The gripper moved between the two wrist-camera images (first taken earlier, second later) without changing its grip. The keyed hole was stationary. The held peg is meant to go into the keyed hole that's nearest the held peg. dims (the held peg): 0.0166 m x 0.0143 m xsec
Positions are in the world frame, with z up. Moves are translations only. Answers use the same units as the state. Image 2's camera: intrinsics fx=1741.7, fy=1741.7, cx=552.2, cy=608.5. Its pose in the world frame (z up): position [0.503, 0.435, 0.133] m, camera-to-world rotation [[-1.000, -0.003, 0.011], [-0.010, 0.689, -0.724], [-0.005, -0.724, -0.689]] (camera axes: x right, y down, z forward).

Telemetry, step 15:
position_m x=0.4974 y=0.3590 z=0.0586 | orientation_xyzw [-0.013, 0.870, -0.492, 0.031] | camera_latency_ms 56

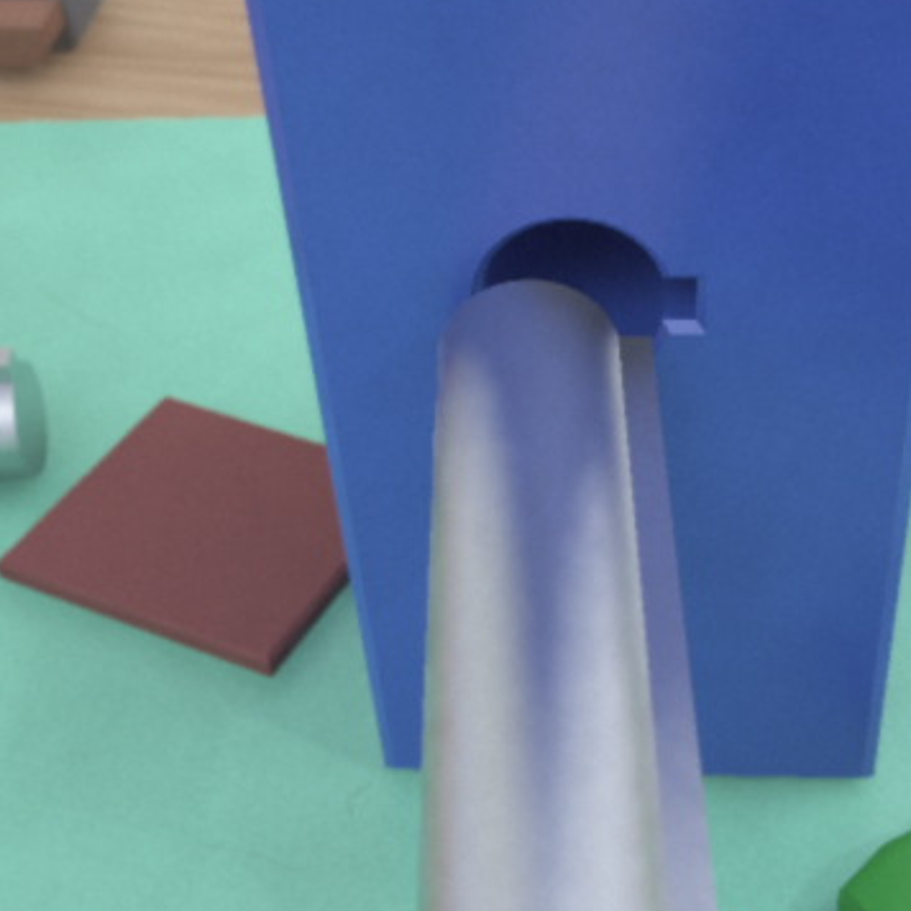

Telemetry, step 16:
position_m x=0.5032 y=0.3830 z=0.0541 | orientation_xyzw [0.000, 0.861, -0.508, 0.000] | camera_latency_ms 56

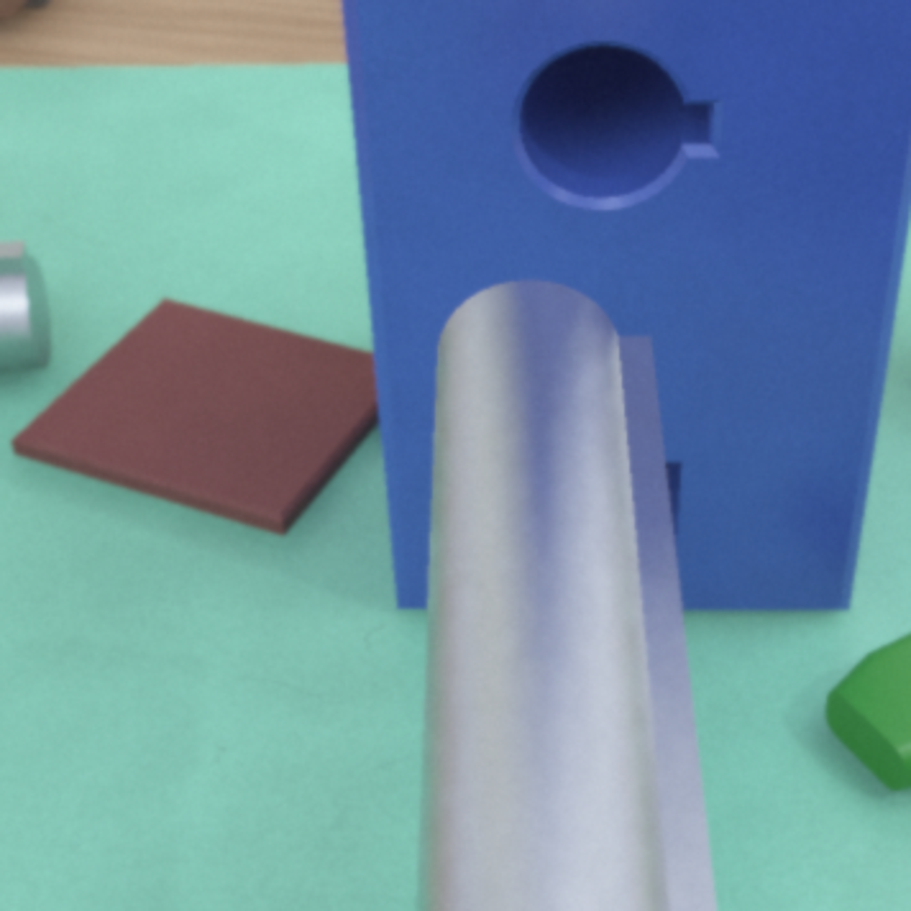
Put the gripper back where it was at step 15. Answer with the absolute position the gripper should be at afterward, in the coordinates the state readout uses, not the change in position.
x=0.4974 y=0.3590 z=0.0586

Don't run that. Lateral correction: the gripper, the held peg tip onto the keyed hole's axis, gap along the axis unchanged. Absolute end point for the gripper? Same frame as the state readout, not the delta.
x=0.4973 y=0.3830 z=0.0595
